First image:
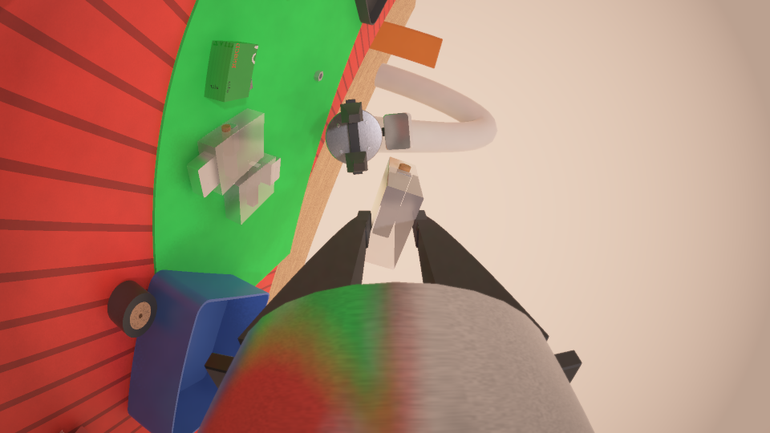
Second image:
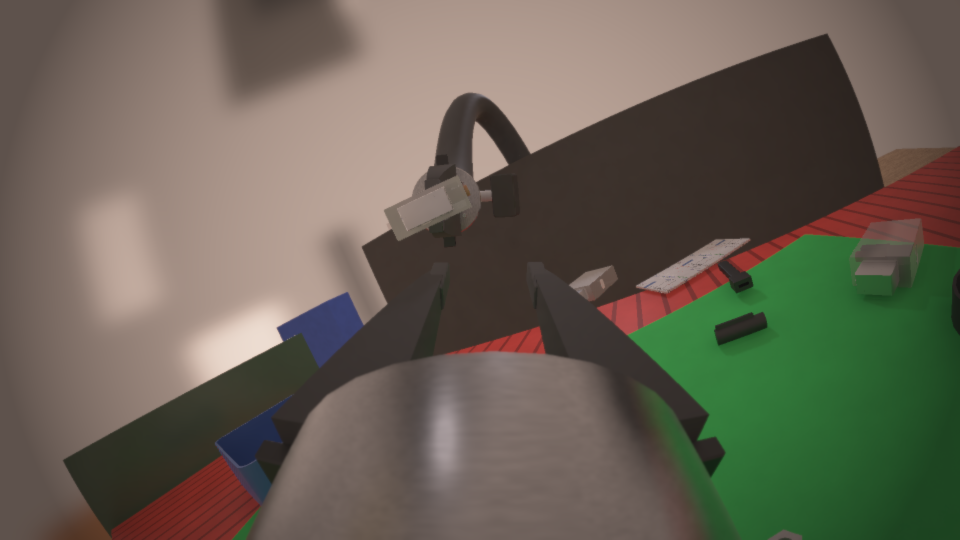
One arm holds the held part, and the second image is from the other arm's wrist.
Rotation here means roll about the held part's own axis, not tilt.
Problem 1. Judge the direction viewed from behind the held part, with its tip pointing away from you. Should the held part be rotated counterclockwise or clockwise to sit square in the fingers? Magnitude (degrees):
counterclockwise, 19 deg
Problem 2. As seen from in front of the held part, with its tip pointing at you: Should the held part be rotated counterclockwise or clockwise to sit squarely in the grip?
clockwise
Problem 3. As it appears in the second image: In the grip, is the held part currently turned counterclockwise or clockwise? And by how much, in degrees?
counterclockwise, 19 deg
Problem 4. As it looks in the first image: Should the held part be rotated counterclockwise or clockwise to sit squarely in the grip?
counterclockwise
